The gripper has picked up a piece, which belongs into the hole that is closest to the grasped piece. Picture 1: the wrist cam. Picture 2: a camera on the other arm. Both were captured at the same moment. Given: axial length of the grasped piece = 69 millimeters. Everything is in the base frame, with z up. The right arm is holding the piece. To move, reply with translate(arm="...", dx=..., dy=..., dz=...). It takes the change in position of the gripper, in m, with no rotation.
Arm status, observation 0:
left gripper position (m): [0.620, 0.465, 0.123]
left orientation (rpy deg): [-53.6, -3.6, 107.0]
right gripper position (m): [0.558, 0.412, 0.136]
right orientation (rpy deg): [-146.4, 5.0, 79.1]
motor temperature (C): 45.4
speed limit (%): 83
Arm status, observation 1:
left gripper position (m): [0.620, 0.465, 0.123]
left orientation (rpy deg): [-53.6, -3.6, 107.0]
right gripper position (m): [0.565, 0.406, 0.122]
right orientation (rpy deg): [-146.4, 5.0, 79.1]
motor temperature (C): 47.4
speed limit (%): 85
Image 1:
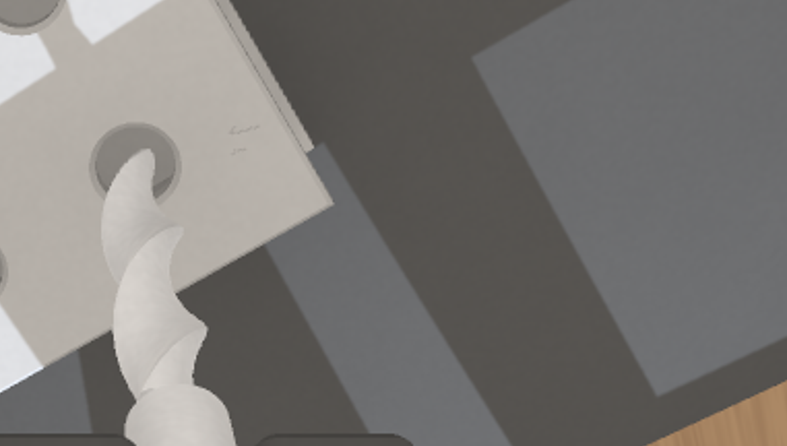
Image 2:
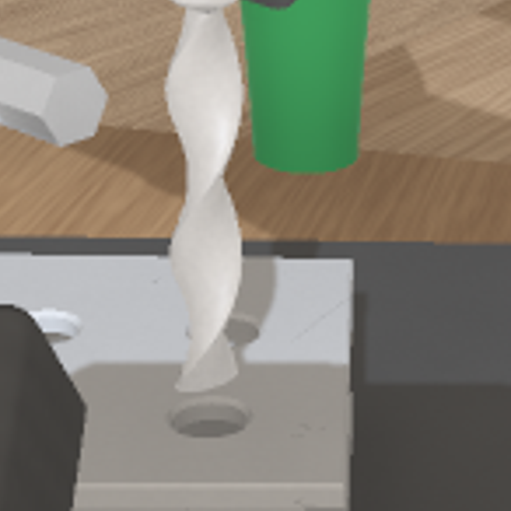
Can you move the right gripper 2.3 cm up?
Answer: translate(arm="right", dx=0.000, dy=0.000, dz=0.023)
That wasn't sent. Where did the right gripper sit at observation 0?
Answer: [0.558, 0.412, 0.136]
